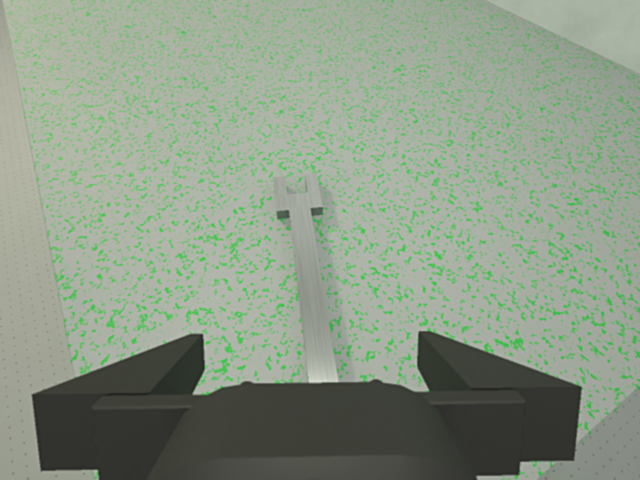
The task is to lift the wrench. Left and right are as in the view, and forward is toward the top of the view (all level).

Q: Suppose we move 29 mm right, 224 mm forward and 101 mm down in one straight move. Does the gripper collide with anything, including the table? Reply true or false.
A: false

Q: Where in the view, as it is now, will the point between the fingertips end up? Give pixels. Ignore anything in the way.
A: (343, 169)

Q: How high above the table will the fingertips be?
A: 29 mm

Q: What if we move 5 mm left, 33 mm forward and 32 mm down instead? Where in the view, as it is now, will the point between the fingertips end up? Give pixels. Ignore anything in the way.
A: (302, 312)

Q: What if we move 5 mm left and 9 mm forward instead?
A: (300, 329)

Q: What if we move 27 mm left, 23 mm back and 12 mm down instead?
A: (245, 416)

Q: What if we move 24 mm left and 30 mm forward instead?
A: (261, 286)

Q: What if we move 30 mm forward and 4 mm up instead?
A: (312, 282)

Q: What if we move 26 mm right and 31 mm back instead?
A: (381, 433)

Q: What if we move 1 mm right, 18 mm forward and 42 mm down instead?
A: (313, 346)

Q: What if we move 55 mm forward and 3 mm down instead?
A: (313, 248)
